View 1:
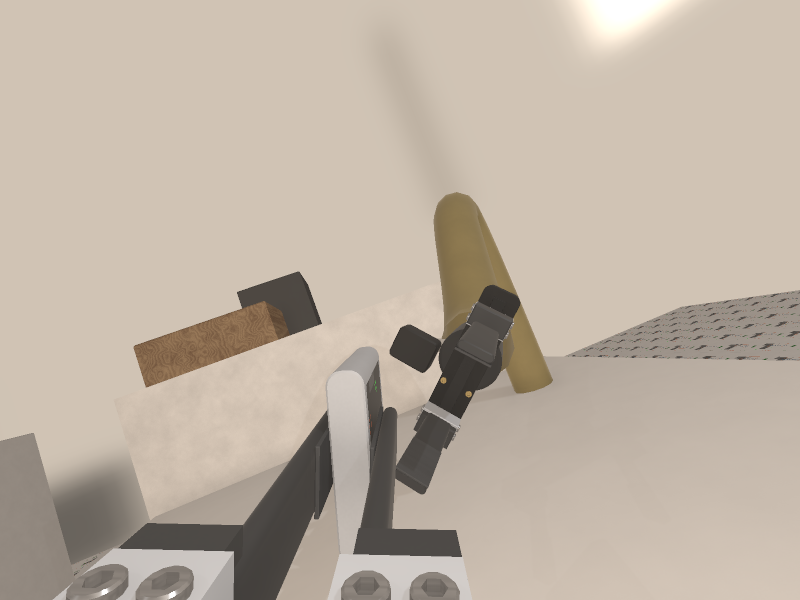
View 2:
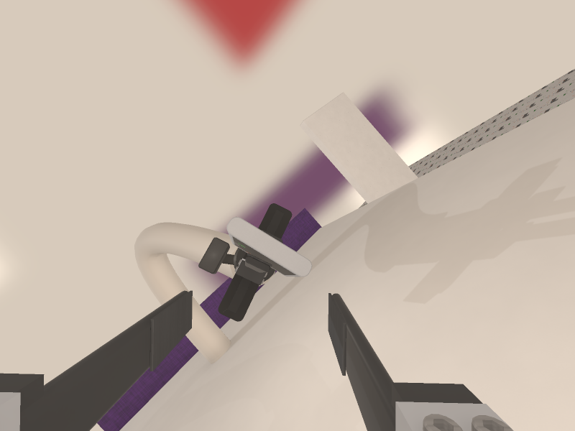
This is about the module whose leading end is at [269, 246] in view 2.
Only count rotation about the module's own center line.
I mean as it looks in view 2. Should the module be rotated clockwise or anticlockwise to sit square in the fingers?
Anticlockwise
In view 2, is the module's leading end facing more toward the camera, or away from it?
Toward
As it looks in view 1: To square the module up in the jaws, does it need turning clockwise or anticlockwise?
Clockwise
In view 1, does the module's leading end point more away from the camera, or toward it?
Away
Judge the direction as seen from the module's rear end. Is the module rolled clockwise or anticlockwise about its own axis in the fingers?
Anticlockwise
